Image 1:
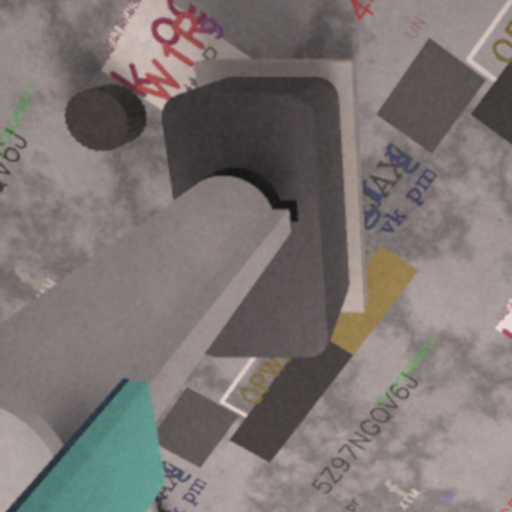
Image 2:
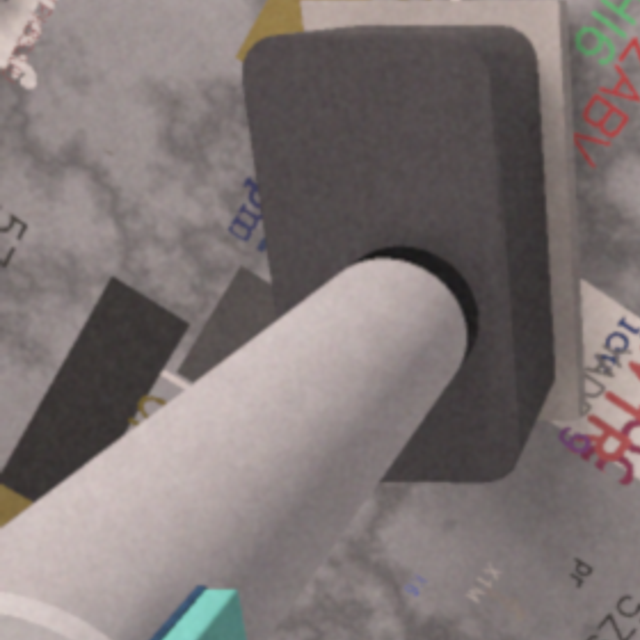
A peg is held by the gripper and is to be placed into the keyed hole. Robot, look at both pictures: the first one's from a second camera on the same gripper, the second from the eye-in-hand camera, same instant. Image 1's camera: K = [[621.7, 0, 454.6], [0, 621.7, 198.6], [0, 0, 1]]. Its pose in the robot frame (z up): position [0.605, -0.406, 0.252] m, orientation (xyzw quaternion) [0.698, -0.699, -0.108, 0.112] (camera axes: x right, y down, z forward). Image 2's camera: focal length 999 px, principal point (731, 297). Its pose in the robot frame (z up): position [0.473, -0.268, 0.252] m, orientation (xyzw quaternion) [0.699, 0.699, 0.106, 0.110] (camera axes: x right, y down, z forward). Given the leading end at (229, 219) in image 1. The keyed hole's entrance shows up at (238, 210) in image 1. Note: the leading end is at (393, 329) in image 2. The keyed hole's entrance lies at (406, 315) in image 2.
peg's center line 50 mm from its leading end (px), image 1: (157, 289)
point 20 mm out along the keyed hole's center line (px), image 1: (216, 232)
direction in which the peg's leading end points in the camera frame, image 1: [0.00, -0.30, 0.95]
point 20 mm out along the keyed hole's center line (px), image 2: (373, 349)
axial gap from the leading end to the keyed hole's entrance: 8.6 mm
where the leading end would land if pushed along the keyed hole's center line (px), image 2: (406, 315)
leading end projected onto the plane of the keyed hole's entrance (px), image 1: (238, 210)
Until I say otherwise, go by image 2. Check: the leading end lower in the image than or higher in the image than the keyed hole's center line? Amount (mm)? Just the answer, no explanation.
0.0 mm
